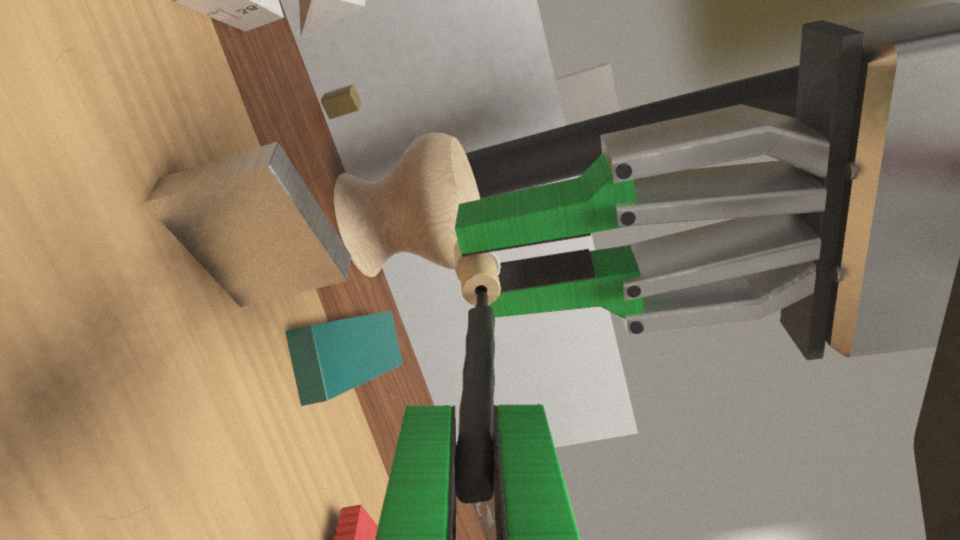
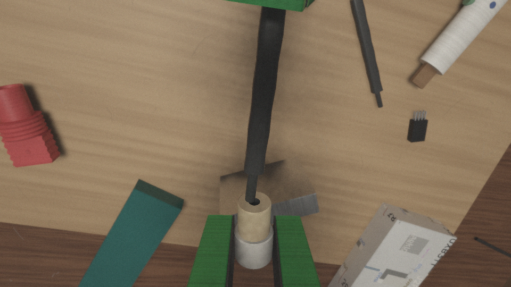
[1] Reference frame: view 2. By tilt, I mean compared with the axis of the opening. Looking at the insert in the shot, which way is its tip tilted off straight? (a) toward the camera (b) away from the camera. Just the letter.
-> a
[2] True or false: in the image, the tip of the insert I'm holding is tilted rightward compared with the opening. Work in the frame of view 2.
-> False
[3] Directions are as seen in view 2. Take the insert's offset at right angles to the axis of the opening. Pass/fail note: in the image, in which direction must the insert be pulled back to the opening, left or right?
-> Right
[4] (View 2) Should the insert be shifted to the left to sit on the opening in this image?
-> No
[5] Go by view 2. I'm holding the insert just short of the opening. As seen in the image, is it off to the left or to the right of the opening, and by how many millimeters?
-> To the left, 1.6 mm
